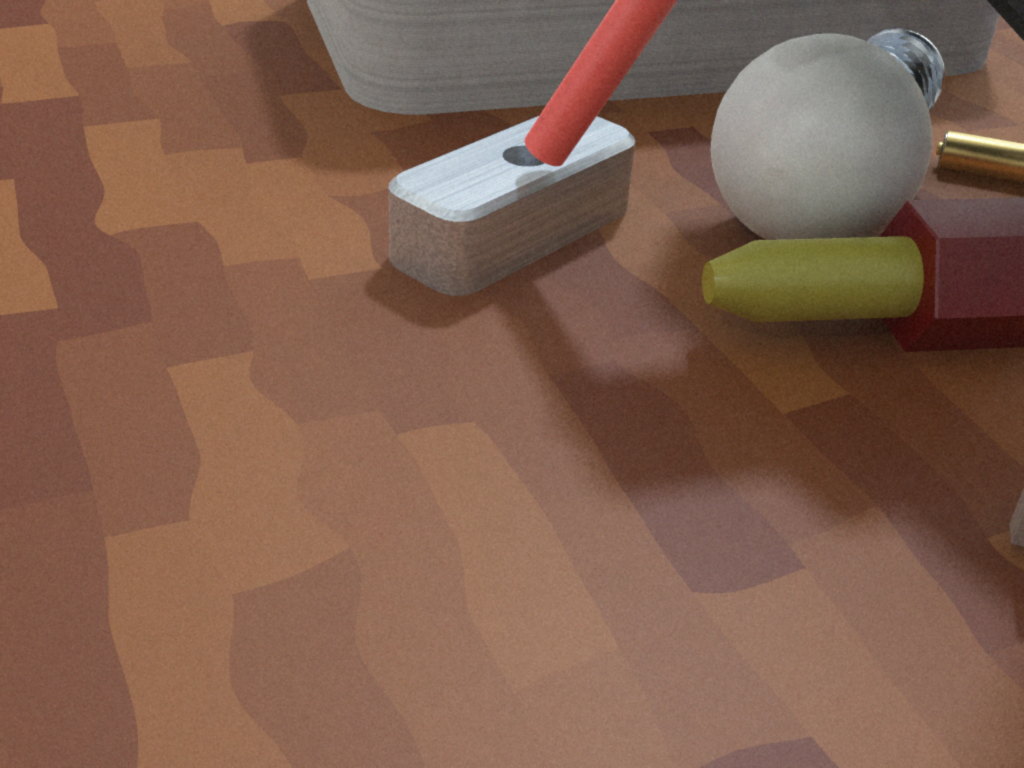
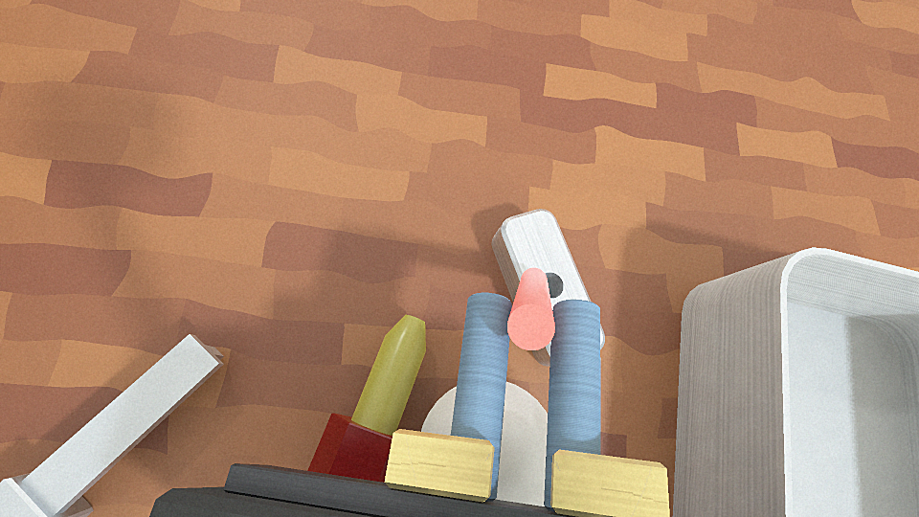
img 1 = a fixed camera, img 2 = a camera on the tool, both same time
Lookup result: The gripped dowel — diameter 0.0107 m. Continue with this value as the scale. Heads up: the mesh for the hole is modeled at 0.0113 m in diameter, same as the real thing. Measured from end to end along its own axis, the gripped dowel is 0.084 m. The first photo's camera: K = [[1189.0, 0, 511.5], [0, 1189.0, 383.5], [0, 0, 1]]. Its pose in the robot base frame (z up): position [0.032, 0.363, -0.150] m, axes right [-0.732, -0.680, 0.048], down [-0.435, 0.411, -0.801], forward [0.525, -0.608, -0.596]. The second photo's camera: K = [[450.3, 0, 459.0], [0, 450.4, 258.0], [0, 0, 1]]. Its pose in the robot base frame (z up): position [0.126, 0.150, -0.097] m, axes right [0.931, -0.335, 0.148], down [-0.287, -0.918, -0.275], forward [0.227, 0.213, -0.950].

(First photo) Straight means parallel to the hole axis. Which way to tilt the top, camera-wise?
Away from the camera.
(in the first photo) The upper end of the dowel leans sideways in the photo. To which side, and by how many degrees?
Right, 27°
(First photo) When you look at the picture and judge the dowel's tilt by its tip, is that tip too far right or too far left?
The tip is too far left.
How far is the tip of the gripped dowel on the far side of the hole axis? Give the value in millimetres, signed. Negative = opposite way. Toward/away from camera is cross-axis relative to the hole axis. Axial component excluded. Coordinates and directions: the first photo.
-8
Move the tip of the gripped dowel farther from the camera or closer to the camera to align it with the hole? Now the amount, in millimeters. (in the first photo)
farther, 8 mm
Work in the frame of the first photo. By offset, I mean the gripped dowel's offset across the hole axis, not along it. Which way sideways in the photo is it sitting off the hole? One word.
right
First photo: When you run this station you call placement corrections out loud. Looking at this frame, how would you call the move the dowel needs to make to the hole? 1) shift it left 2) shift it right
1
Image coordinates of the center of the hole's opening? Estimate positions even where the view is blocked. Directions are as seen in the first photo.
(525, 156)
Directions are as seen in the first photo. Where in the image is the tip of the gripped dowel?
(544, 150)
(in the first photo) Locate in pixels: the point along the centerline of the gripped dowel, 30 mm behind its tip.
(615, 45)
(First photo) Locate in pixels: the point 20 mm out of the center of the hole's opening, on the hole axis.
(530, 75)
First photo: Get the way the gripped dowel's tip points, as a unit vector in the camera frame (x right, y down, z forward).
[-0.49, 0.63, 0.60]
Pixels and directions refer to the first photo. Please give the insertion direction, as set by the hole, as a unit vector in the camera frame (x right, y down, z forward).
[-0.05, 0.80, 0.60]
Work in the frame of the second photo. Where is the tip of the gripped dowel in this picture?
(533, 280)
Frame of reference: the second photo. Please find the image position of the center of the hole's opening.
(550, 285)
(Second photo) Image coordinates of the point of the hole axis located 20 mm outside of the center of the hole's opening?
(568, 273)
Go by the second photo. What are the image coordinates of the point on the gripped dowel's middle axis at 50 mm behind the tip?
(532, 301)
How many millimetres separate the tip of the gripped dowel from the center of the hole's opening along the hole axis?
6 mm
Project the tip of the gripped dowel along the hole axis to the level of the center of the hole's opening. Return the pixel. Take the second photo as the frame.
(529, 283)
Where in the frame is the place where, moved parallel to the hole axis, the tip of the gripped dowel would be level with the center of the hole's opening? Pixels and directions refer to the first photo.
(542, 172)
